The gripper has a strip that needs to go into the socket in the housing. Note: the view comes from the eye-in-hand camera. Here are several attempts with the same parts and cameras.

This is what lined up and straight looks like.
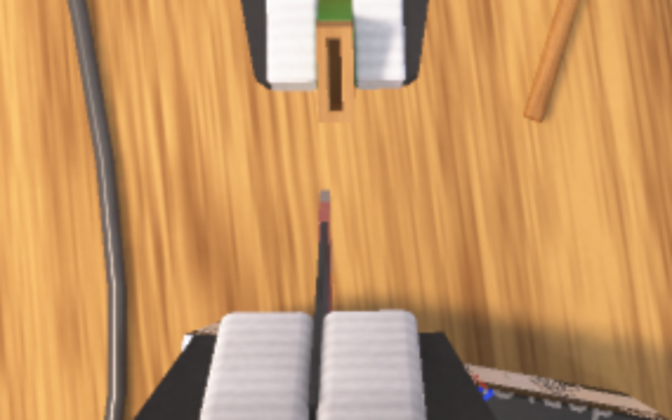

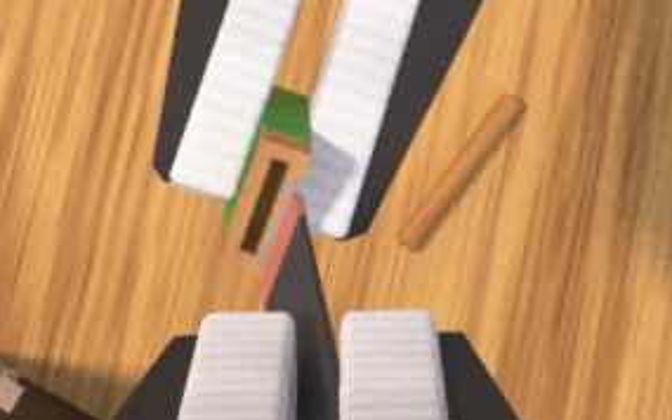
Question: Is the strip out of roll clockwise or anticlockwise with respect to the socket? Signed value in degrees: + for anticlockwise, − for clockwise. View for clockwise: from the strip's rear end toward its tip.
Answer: 0

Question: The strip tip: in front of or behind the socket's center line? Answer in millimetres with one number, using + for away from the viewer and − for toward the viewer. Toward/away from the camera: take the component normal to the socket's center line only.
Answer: -1

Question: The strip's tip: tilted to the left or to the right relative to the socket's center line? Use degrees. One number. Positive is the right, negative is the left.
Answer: -4
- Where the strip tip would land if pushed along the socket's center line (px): [278, 202]

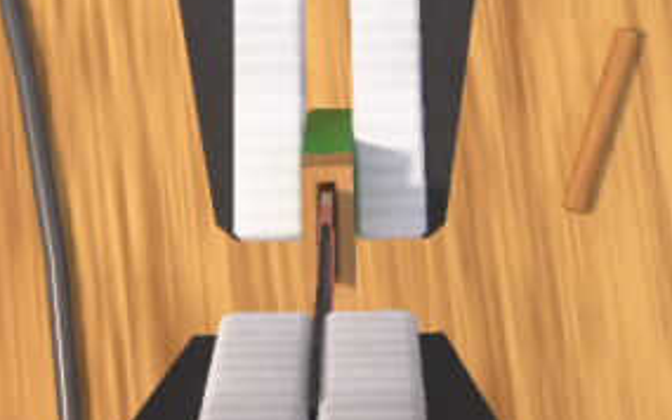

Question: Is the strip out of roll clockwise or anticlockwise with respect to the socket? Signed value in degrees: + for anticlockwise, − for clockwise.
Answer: 0

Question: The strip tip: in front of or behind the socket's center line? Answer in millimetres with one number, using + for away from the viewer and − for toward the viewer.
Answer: 0

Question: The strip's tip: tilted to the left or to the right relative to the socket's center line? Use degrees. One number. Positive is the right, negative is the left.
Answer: 0
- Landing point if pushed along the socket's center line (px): [328, 234]

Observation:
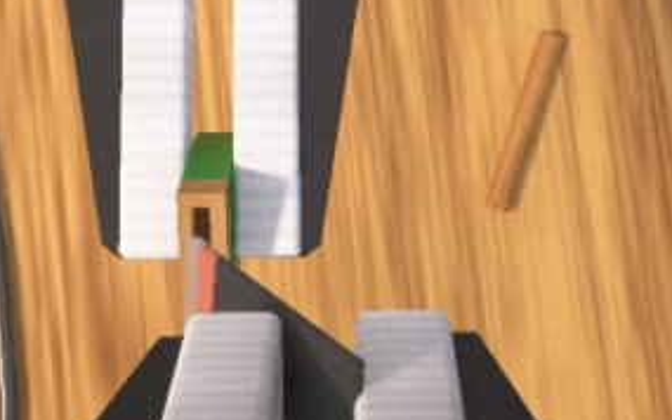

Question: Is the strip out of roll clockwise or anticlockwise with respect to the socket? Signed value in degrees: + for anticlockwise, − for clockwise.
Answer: -6

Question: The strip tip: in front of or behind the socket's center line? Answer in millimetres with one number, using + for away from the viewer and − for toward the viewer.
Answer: -1

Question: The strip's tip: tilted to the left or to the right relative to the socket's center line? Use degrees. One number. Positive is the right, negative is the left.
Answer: -17
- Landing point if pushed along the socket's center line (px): [202, 243]
